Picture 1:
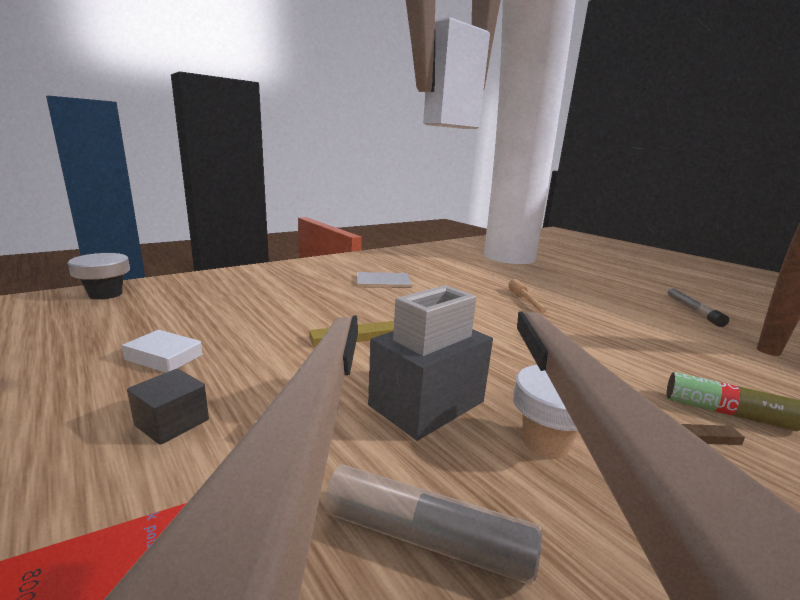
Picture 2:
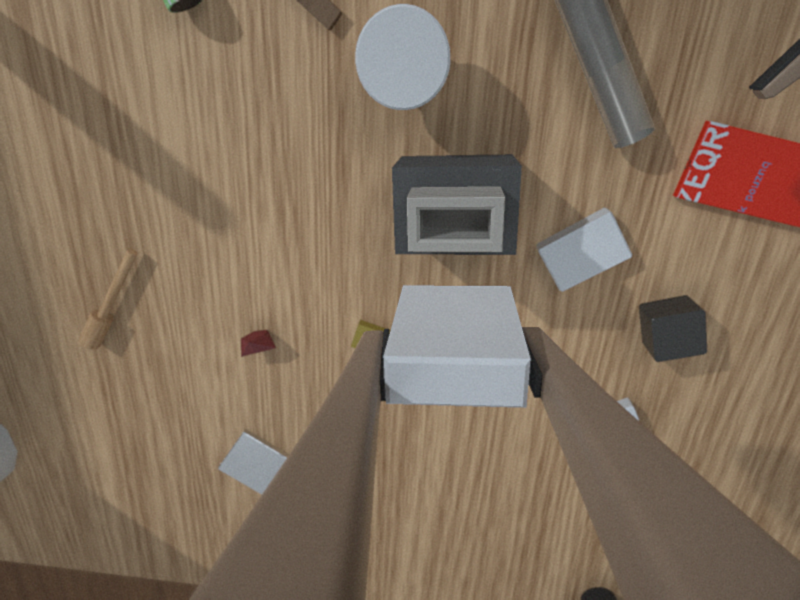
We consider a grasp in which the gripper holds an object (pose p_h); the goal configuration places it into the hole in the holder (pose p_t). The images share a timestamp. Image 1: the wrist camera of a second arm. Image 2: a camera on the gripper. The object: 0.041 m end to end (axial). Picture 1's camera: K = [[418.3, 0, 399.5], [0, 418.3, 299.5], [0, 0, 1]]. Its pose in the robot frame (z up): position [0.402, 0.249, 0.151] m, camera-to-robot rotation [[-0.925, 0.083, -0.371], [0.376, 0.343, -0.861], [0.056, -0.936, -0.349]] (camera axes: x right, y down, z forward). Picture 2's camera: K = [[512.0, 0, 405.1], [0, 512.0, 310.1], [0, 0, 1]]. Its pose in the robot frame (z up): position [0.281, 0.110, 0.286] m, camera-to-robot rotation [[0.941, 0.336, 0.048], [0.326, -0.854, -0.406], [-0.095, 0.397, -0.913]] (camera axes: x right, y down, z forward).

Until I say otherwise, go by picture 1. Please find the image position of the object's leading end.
(451, 127)

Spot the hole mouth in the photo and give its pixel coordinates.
(436, 296)

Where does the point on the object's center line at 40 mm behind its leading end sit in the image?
(461, 28)

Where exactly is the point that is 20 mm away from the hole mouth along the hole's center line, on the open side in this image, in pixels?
(440, 261)

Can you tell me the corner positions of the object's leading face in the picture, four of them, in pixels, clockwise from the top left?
(425, 125), (440, 125), (476, 129), (461, 128)

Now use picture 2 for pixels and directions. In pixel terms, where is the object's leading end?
(455, 303)

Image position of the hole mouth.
(455, 225)

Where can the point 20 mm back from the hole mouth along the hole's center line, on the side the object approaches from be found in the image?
(454, 238)

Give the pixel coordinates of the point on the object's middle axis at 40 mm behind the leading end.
(455, 382)

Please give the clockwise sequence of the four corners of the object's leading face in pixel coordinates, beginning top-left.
(407, 287), (506, 288), (504, 319), (407, 318)

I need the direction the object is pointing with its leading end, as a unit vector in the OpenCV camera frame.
[0.09, -0.39, 0.92]

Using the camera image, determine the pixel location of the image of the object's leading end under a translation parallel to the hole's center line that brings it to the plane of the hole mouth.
(457, 225)

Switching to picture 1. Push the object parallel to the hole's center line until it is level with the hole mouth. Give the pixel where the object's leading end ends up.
(436, 297)

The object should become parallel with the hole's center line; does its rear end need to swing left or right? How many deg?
0°

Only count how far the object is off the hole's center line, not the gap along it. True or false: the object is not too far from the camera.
True

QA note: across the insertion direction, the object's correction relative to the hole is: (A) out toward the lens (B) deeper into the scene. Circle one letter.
B

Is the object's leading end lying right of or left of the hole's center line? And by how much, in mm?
Left, 0.4 mm

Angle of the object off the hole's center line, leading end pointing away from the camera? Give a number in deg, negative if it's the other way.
0
